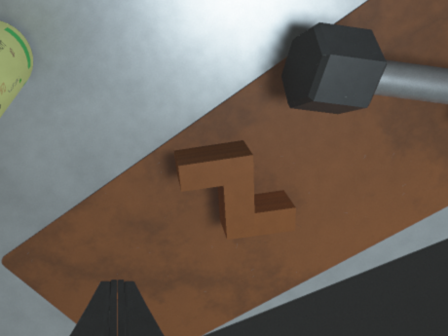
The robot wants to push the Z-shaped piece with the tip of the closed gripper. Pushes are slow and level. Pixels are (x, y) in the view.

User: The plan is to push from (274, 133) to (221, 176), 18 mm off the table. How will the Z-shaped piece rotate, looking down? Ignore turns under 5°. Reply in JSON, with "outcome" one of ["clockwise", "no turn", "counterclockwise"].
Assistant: {"outcome": "counterclockwise"}
